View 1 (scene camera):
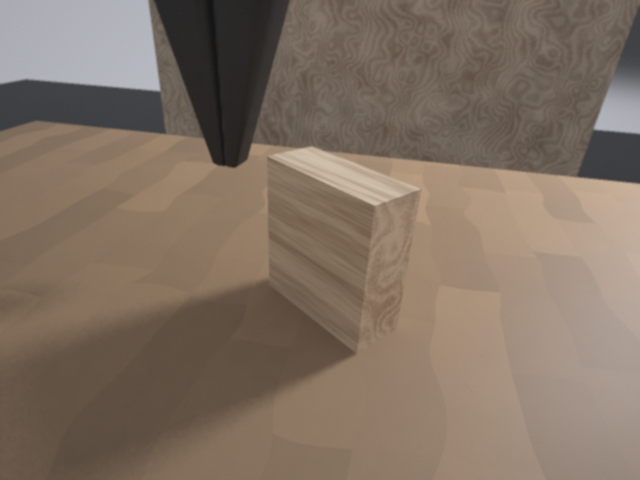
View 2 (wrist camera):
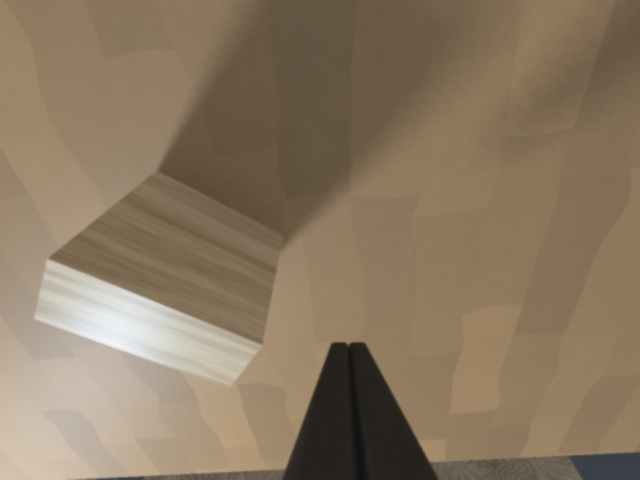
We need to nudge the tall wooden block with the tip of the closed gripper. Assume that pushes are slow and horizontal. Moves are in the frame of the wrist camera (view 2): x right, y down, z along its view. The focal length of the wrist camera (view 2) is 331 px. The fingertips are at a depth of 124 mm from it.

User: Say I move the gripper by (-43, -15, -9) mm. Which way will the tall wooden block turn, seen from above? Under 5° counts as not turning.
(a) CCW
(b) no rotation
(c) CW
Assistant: b

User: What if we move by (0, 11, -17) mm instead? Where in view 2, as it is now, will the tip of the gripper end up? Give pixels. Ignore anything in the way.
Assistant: (351, 402)

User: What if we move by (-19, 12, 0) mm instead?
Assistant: (296, 384)

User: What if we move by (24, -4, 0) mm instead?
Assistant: (412, 342)

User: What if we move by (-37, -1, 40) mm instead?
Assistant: (266, 322)

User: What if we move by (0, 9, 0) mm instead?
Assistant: (347, 377)

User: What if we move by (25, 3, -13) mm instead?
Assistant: (426, 373)

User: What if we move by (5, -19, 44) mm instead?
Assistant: (350, 284)

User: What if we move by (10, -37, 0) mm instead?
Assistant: (373, 253)
